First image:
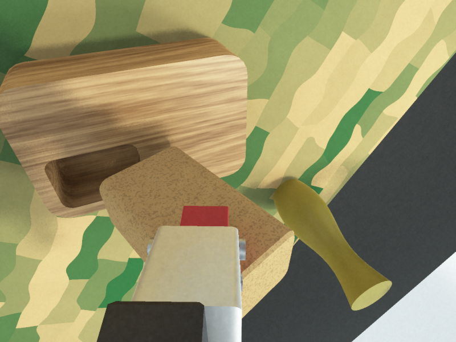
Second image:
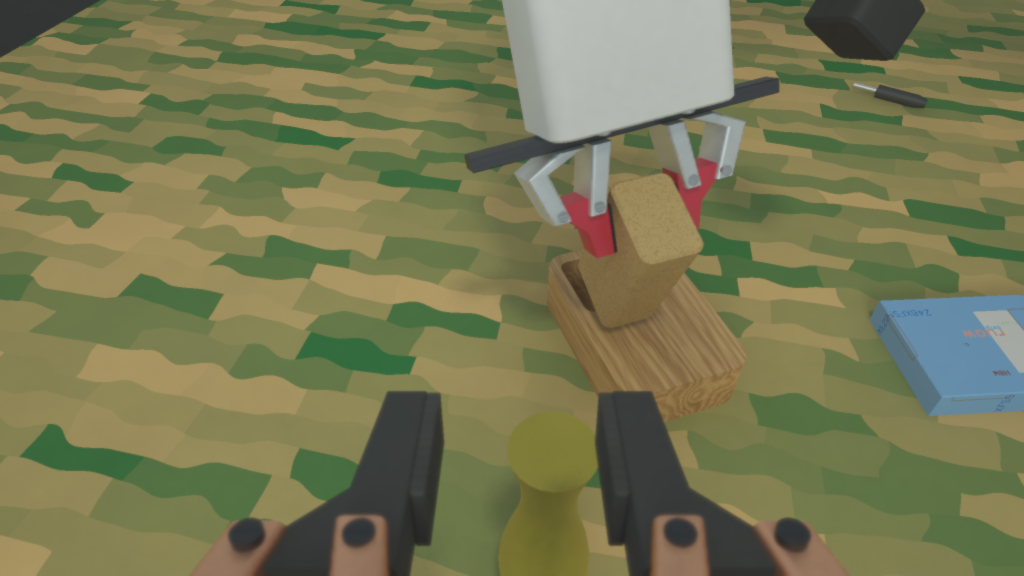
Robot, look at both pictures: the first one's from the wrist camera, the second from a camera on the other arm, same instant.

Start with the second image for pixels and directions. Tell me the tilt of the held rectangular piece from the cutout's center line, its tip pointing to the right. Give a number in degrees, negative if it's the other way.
-10.0
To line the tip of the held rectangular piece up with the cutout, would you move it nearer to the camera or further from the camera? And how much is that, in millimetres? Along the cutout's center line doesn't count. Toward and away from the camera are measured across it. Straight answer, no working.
15.9 mm further
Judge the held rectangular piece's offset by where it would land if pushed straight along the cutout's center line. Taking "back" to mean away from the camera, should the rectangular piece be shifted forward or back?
back
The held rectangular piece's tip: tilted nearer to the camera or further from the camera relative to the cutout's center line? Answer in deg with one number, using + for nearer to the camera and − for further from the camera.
-18.9
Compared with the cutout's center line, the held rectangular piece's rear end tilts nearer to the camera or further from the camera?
Nearer
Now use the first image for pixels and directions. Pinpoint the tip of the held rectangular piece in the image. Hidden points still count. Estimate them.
[145, 184]
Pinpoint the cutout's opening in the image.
[99, 177]
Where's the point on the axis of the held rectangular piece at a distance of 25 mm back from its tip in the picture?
[179, 216]
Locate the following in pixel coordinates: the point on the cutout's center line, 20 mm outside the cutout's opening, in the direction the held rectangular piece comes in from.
[103, 207]
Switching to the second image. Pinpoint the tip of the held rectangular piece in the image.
[614, 288]
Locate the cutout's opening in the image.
[597, 281]
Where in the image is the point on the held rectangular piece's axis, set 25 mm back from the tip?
[629, 263]
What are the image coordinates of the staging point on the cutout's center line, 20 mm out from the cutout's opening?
[601, 251]
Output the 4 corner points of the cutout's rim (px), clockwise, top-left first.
[558, 263], [606, 252], [639, 300], [588, 313]
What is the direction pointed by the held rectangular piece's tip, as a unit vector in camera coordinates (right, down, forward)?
[-0.12, 0.42, 0.90]
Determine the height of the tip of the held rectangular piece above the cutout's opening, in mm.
12.2
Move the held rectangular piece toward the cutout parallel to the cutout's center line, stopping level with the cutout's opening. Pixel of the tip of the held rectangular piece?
[612, 306]
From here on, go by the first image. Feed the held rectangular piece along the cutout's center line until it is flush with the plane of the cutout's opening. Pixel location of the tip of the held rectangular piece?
[140, 168]
